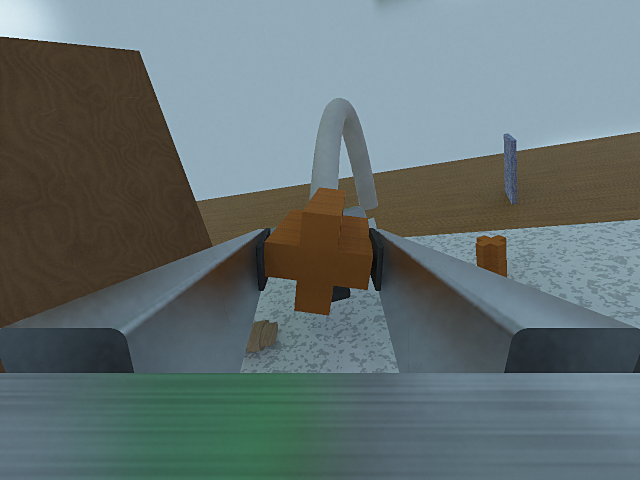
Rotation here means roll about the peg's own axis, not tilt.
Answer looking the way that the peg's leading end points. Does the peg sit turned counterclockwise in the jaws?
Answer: No

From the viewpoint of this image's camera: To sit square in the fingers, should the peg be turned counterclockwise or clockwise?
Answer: Counterclockwise
